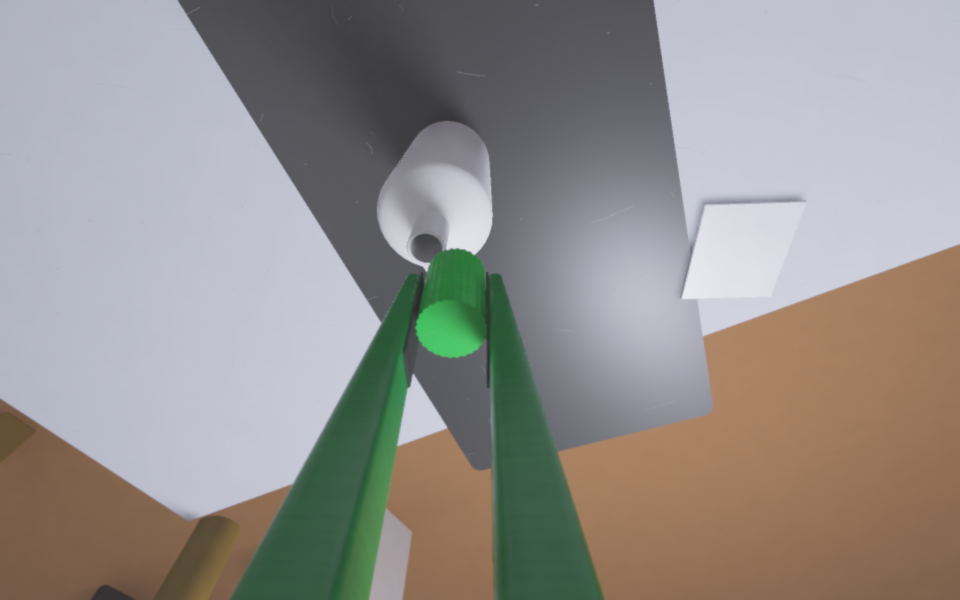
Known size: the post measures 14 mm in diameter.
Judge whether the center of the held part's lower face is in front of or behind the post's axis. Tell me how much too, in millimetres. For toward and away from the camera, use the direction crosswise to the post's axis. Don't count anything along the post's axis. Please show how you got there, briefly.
Leading end at [456, 274], post at [426, 248]
Gap along the axis ≈ 11.5 mm
Pushed straight on, it lands at [458, 258]
Its miss has a component of 3.6 px away from the viewer
Scale that way ≈ 2.53 px/mm
Offset = 3.6 / 2.53 = 1.4 mm
=> Behind, 1.4 mm
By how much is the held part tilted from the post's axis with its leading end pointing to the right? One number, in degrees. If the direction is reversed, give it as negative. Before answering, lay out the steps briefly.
Leading end at [456, 274]
30 mm back along its center line: [451, 326]
If it were straight, that would be at [450, 326]
The difference has a component of 1.4 px to the right
At about 3.68 px/mm, that's 1.4 / 3.68 = 0.4 mm
Its rear end leans asin(0.4 / 30) = 1° that way, so its leading end points to the left
=> -1
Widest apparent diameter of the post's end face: 40 px
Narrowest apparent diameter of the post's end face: 35 px
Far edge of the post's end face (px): [423, 265]
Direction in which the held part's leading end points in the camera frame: [-0.01, -0.52, 0.86]
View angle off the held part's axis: 29 deg
